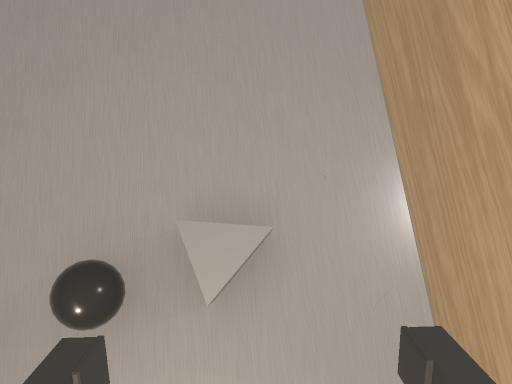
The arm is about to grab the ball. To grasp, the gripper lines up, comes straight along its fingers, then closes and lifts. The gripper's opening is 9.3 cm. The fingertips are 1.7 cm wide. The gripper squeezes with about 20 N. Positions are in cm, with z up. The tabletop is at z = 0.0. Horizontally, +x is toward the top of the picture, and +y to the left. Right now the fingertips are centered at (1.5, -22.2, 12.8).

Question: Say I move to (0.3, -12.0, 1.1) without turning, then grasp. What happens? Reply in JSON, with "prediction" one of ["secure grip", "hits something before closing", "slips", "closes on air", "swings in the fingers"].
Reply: {"prediction": "slips"}

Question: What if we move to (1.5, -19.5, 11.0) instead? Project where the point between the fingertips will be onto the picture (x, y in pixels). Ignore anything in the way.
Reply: (182, 343)

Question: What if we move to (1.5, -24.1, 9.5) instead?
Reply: (300, 335)
